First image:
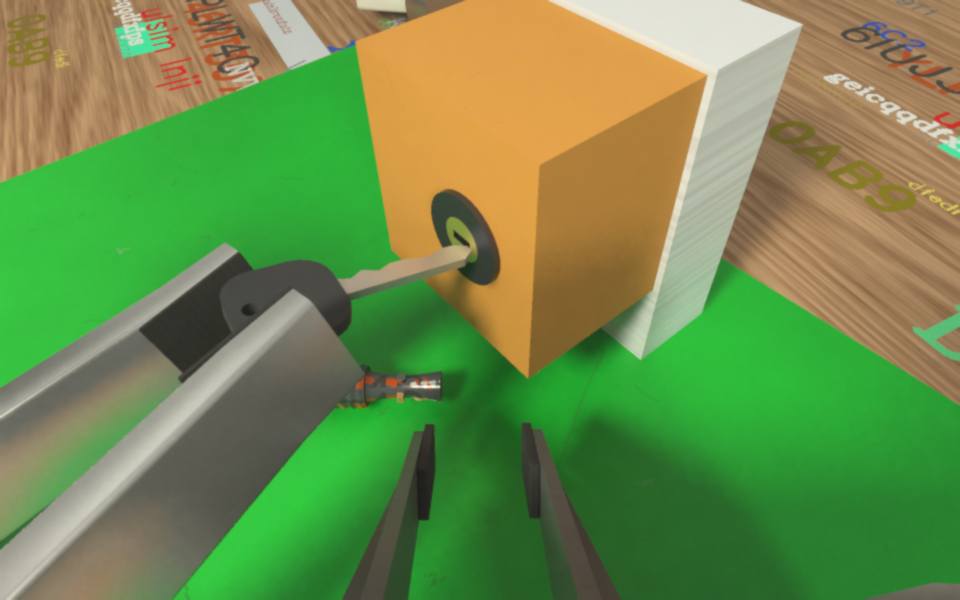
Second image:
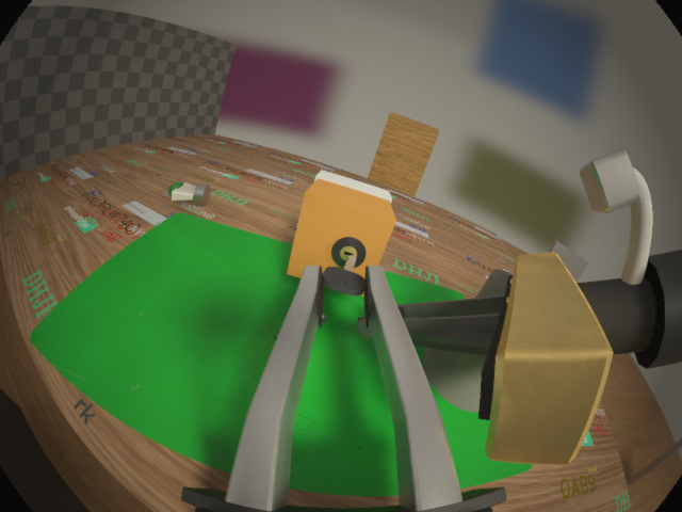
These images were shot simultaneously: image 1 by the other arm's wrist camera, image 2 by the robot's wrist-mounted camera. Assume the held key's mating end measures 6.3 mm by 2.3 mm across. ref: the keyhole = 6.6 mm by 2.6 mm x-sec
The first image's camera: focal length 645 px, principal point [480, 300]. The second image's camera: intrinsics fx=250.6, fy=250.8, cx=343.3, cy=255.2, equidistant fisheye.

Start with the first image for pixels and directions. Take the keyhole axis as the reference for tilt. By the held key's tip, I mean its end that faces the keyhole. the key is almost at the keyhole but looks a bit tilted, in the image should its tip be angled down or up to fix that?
its tip should be angled up.
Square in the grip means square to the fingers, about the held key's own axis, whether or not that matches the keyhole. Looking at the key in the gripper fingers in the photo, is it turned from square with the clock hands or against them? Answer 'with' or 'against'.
with
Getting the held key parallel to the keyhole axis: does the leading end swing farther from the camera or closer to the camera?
closer
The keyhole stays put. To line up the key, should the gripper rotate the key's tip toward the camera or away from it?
Rotate the tip 3° toward the camera.
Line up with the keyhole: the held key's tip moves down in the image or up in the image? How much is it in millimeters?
up, 3 mm
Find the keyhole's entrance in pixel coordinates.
[461, 239]
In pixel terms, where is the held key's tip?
[468, 251]
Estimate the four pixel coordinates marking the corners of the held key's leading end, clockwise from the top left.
[467, 246], [471, 250], [470, 257], [466, 253]
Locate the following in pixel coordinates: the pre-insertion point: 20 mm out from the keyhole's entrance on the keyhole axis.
[393, 278]
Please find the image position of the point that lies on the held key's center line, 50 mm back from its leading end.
[264, 311]
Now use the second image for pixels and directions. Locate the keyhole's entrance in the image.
[348, 253]
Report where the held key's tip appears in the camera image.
[352, 256]
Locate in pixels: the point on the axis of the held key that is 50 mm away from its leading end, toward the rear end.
[342, 283]
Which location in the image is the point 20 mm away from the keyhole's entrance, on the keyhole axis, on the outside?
[346, 268]
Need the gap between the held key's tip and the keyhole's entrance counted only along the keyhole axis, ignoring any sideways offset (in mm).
0 mm
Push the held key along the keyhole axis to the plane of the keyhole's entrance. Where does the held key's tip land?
[352, 256]
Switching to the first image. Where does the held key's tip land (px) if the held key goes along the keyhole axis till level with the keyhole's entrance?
[470, 251]
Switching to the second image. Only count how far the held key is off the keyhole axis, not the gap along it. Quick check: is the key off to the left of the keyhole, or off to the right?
It's off to the right.
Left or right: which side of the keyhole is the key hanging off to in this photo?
right
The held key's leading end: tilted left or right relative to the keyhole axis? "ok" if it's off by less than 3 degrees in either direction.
right
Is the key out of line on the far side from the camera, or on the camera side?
On the far side from the camera, 2 mm.
